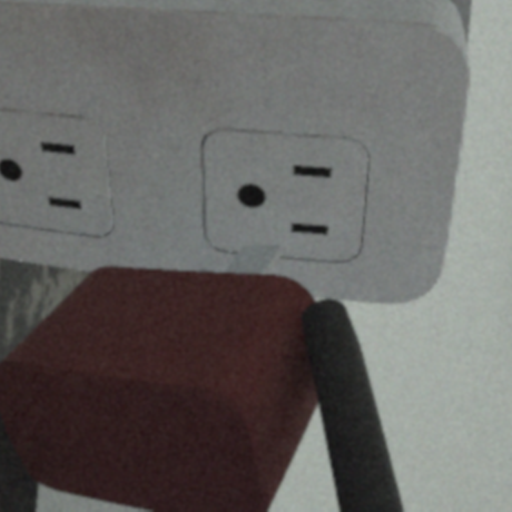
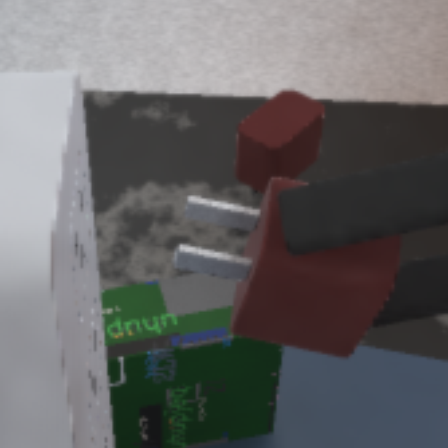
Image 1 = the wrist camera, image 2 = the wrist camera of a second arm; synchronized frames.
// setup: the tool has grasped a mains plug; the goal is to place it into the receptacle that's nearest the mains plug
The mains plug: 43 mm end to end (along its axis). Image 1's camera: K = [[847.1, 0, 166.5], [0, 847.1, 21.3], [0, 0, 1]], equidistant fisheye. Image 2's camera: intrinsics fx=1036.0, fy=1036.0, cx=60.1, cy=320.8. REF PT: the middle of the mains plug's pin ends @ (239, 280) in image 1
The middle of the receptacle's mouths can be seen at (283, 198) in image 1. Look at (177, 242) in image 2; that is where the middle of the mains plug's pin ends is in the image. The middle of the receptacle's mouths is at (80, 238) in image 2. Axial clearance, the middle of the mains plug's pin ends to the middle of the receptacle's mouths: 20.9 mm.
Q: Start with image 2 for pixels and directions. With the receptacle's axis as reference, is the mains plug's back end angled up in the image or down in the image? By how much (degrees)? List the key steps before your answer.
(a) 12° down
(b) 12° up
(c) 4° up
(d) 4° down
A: Tip at (177, 242)
30 mm back along its center line: (313, 271)
If it were straight, that would be at (317, 244)
The difference has a component of 27.6 px down in the image
At about 4.63 px/mm, that's 27.6 / 4.63 = 6.0 mm
Its back end leans asin(6.0 / 30) = 12° that way, so its tip points up in the image
Answer: a

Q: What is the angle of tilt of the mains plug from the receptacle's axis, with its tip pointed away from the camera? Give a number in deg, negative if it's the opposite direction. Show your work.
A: If it were straight, the mains plug would be seen about 89° from end-on
It's seen about 91° from end-on
Its back end leans 91 - 89 = 2° away from the camera, so its tip points toward the camera
Answer: -2

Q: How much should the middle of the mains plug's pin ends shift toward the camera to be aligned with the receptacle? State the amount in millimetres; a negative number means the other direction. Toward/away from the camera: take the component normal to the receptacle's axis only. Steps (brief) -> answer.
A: Image 2: tip at (177, 242), receptacle at (80, 238)
Image 1: tip at (239, 280), receptacle at (283, 198)
Let g be the gap along the axis, d the offset away from image 2's camera, and s the offset downward in image 2
s ≈ 0.9 mm
In image 2 it looks 21.4 mm out along the axis: 0.99 g + 0.11 d = 21.4
In image 1 it looks 14.9 mm out along the axis: 0.57 g + 0.66 d - 0.48 s = 14.9
Solving: g = 21.1 mm, d = 5.0 mm
Answer: 5.0

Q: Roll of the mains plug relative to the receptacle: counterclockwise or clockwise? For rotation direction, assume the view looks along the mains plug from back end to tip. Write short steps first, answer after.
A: Across its tip, its midline runs from (172, 270) to (183, 216)
Matched to the receptacle, that would run from (173, 266) to (182, 220)
So it's rolled about 11° counterclockwise
Answer: counterclockwise
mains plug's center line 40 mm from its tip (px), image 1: (131, 434)
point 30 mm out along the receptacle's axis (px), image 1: (256, 305)
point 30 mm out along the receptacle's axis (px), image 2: (220, 239)
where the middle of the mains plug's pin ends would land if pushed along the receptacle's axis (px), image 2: (83, 242)
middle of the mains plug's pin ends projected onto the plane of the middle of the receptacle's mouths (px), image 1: (259, 209)

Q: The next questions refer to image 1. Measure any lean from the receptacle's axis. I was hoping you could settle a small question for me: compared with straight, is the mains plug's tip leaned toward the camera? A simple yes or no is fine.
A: No

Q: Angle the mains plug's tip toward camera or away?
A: toward
